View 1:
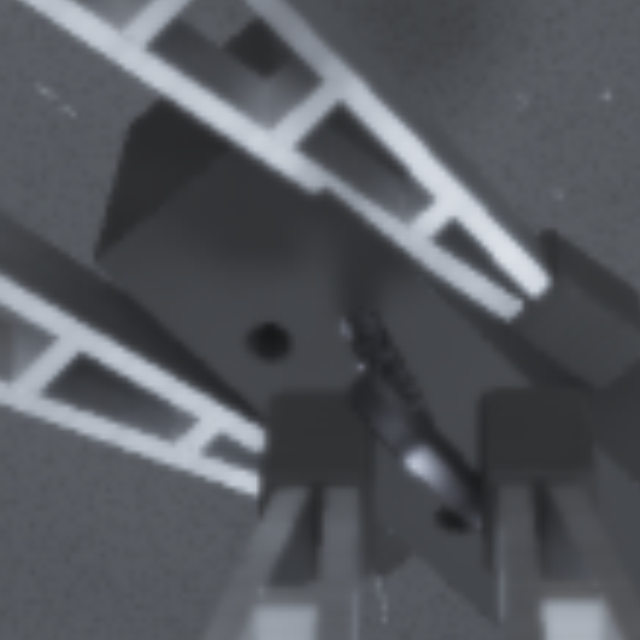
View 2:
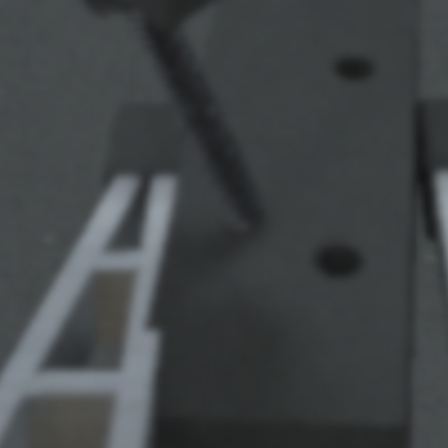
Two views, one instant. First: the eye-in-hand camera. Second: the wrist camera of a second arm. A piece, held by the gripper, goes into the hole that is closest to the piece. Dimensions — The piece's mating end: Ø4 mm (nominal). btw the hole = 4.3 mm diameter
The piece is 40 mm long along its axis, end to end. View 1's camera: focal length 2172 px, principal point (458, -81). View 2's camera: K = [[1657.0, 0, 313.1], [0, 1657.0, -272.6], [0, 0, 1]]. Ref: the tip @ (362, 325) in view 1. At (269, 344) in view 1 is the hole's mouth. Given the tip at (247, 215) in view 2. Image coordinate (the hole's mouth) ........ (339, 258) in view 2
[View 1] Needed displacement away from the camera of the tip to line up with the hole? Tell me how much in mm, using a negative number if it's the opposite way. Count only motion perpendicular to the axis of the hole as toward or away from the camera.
3.4
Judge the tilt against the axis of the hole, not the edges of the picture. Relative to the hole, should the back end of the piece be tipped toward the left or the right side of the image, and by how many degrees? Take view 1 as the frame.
Toward the left side, 8.9 degrees
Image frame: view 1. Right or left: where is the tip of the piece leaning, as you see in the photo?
left
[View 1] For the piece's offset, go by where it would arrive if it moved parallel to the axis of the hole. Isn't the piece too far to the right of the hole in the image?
Yes
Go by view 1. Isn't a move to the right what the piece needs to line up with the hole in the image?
No
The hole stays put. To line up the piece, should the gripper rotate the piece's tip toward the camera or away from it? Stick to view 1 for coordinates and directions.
Rotate the tip 15.3° toward the camera.
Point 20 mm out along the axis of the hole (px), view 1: (255, 465)
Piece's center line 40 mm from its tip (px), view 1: (437, 476)
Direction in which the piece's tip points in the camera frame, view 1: [-0.20, -0.13, 0.97]
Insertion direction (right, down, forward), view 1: [-0.02, -0.37, 0.93]
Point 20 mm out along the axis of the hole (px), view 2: (335, 78)
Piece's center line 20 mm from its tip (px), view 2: (170, 53)
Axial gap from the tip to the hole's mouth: 0.9 mm
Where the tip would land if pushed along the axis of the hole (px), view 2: (248, 222)
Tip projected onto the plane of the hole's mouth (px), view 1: (362, 320)
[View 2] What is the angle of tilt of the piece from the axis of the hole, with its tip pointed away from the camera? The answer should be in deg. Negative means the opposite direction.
2.0
